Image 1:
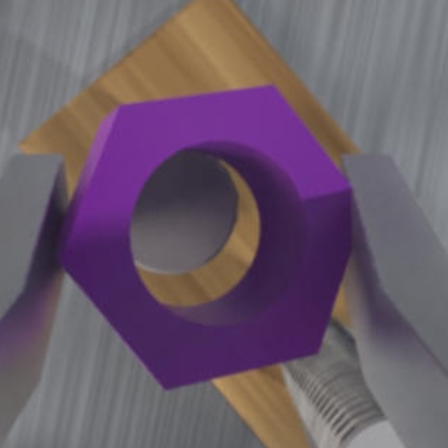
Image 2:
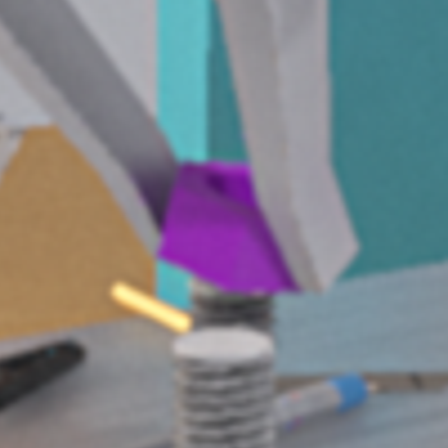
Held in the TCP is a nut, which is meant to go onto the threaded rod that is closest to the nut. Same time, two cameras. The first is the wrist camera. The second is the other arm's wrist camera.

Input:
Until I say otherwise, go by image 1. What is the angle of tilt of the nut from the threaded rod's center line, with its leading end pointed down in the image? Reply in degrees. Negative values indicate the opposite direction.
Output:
+3
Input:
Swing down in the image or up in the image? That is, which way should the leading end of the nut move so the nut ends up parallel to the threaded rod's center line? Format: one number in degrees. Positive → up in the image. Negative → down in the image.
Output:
+3
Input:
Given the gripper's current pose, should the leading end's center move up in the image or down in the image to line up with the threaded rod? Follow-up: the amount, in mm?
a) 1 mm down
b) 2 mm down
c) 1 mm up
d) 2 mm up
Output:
d
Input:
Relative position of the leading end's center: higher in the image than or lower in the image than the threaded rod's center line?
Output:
lower
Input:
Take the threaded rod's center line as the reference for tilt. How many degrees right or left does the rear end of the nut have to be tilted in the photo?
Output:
15° left.
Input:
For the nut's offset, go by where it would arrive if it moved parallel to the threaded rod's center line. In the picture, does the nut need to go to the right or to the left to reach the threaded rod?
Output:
It needs to go to the left.
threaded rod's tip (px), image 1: [170, 207]
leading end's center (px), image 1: [186, 227]
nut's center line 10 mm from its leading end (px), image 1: [210, 230]
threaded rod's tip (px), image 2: [232, 280]
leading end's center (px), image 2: [233, 262]
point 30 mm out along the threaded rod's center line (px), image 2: [234, 110]
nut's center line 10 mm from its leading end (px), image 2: [246, 209]
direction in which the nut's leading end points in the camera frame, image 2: [-0.28, 0.91, 0.31]
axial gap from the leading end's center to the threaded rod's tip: 4 mm
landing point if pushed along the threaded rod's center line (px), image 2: [232, 284]
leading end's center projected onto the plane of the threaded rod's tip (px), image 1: [187, 225]
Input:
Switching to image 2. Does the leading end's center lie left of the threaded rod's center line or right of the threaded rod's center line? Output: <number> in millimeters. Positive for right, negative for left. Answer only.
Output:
0
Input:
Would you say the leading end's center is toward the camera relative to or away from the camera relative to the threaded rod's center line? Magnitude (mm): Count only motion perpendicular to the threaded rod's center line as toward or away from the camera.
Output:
toward, 3 mm
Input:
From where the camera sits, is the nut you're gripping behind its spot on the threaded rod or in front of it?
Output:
In front
